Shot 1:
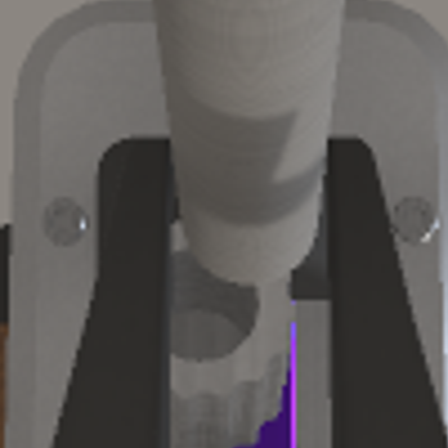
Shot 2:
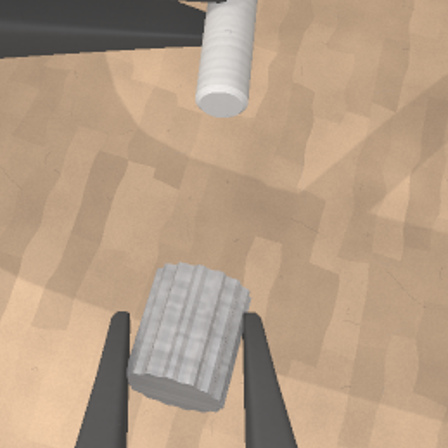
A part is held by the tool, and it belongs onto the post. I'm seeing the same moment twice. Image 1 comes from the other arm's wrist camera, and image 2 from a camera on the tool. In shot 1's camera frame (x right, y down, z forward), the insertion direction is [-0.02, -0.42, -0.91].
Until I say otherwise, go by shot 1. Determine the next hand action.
Swing the part's rear end 9.1 deg up in the image, pivoting on its leading end. Move the part 3.8 mm right. Then guide it straight on.

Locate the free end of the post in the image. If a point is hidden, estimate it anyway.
(249, 218)

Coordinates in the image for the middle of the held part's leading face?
(200, 303)

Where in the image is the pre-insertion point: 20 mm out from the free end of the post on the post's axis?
(249, 279)

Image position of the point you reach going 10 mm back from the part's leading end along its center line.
(198, 346)

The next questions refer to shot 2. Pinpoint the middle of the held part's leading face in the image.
(203, 285)

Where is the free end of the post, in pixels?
(221, 105)

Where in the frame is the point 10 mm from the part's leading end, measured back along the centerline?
(185, 348)

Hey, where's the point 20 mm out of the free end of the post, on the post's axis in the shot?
(209, 212)

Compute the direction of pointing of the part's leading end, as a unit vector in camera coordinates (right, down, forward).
[0.27, -0.84, 0.47]

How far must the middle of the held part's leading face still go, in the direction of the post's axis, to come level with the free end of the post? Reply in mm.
30.2 mm

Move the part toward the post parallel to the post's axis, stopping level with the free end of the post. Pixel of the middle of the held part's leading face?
(221, 118)

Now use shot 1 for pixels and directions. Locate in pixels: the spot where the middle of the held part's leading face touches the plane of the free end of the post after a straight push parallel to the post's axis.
(190, 214)
